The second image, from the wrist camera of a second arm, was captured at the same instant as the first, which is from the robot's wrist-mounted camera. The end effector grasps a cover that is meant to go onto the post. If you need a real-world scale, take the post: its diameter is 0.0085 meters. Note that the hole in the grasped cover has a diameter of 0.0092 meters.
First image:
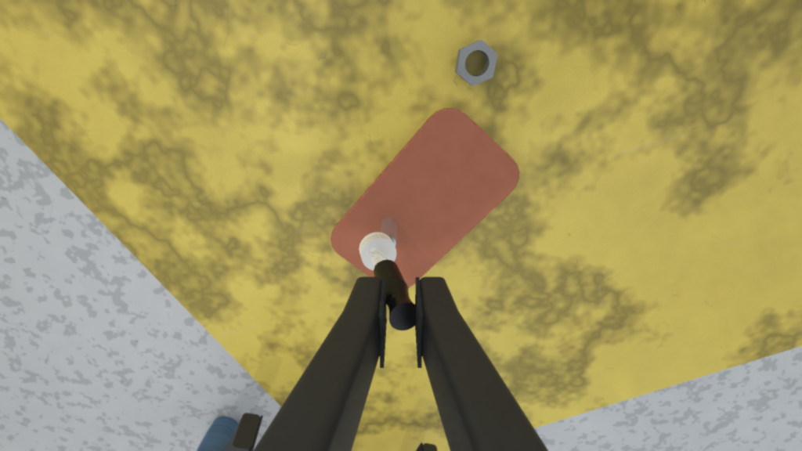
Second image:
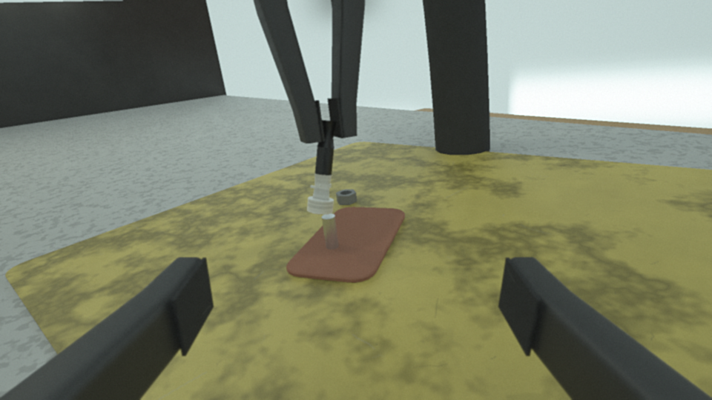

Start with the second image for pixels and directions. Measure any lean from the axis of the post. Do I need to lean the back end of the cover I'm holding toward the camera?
Yes.
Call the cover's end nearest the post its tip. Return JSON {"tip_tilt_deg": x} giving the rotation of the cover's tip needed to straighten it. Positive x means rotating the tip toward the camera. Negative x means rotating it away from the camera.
{"tip_tilt_deg": -8}
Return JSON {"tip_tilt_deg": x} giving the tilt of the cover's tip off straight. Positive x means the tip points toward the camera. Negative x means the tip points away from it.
{"tip_tilt_deg": 8}
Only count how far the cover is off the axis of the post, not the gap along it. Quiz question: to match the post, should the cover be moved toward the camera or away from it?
Away from it
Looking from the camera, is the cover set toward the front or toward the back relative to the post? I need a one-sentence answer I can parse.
It is set toward the front.
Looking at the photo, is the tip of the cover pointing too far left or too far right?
It's pointing too far left.
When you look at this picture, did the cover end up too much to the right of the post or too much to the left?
left
